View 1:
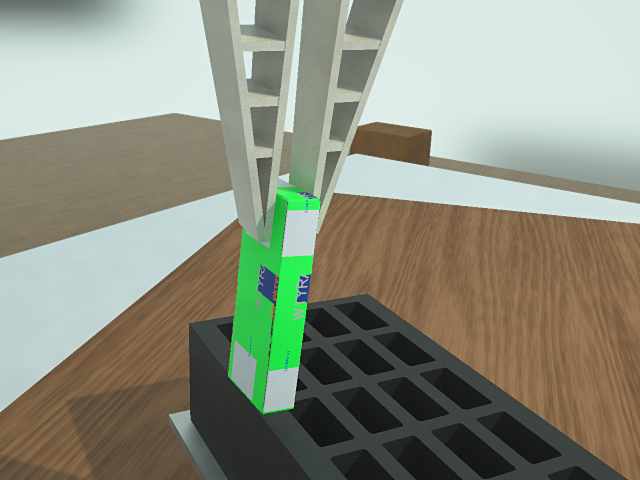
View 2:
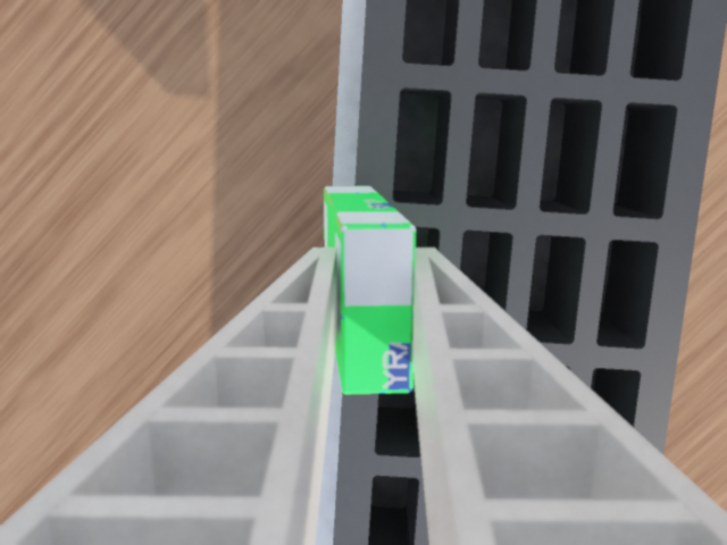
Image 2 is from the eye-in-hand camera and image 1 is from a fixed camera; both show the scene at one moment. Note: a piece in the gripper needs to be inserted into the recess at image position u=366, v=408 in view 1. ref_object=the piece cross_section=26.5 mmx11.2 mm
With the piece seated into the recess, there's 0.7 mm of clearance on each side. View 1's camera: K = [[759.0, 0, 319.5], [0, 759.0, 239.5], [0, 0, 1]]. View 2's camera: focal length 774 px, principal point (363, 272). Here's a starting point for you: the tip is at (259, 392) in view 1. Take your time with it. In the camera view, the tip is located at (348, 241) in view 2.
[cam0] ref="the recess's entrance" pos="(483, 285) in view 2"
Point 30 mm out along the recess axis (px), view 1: (371, 327)
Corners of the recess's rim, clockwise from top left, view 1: (330, 393), (361, 386), (404, 425), (371, 434)
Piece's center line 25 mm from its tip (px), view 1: (267, 321)
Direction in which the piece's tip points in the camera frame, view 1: [-0.13, 0.95, 0.28]
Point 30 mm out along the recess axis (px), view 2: (503, 314)
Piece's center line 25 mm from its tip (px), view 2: (356, 260)
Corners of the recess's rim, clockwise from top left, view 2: (463, 229), (513, 232), (502, 340), (453, 337)
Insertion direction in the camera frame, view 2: [0.01, -0.19, 0.98]
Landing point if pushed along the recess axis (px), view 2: (349, 236)
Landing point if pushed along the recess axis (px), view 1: (259, 415)
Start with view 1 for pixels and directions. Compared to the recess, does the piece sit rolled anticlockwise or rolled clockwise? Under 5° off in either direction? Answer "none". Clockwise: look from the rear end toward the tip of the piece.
none
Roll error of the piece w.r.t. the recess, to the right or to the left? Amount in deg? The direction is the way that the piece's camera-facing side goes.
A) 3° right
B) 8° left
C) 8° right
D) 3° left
A
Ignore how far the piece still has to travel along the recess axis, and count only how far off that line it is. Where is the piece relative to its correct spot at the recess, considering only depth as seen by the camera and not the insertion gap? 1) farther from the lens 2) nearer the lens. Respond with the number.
2
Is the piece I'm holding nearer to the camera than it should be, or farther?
It's nearer than it should be.
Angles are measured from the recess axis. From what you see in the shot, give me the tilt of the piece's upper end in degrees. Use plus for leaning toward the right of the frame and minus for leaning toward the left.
5°
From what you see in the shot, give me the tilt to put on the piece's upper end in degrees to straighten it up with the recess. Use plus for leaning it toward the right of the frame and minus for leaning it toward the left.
-5°
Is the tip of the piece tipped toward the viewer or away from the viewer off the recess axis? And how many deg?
2° toward
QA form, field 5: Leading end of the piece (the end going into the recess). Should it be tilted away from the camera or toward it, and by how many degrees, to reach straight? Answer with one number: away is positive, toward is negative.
2°
